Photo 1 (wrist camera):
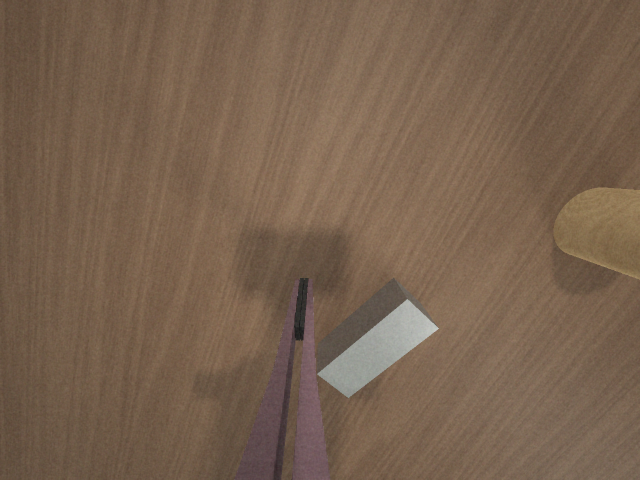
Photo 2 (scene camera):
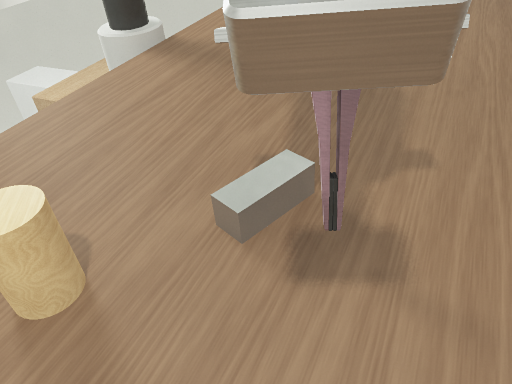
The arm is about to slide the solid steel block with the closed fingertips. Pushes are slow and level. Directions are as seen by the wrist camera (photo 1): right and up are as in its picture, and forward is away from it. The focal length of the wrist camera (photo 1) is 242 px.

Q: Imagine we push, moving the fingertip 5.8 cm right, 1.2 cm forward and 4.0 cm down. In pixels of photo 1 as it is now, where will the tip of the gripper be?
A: (405, 349)

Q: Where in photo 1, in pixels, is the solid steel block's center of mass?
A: (371, 336)

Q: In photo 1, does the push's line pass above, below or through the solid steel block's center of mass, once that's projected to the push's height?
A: Above it

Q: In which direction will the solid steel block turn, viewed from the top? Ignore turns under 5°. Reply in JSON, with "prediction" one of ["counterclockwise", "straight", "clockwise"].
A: {"prediction": "clockwise"}
